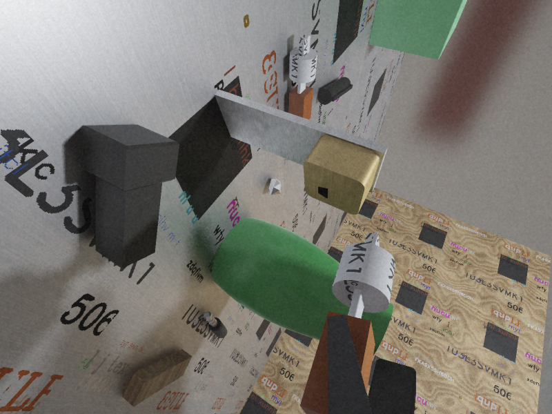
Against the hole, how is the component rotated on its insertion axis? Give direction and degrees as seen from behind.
Anticlockwise 19°
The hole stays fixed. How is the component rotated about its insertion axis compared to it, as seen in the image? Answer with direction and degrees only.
counterclockwise 19 degrees
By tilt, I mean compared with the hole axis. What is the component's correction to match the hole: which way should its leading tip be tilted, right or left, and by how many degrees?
Right, 6 degrees
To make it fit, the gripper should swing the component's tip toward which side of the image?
Right
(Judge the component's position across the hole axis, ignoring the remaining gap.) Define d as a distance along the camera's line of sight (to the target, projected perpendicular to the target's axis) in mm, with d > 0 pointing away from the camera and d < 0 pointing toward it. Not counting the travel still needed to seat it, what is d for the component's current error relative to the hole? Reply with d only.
-15.7
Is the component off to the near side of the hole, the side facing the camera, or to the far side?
near
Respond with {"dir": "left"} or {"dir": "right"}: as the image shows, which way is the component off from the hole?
{"dir": "right"}
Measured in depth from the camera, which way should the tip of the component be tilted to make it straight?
Toward the camera
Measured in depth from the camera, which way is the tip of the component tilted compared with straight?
Away from the camera
